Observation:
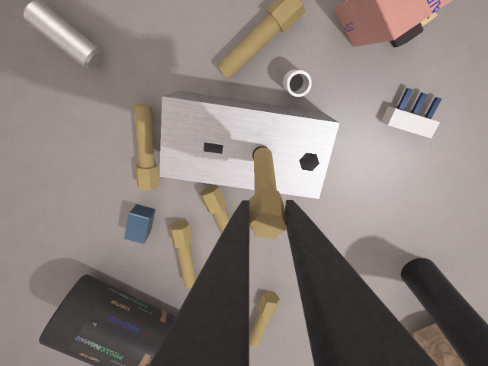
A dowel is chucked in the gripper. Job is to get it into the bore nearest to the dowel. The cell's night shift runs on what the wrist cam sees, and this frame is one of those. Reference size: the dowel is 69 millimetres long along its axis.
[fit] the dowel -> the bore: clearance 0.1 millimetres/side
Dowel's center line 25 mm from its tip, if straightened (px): (264, 168)
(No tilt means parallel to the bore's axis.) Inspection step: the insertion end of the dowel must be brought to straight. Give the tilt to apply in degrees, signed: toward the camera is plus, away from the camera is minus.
-13°
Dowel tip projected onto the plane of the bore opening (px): (262, 154)
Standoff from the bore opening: 2.8 mm
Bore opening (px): (261, 155)
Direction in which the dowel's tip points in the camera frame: [0.02, -0.58, 0.82]
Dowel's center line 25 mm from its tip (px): (264, 176)
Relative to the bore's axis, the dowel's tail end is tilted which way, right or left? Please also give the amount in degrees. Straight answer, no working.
2° left
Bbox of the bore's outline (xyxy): [252, 146, 270, 164]
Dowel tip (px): (263, 155)
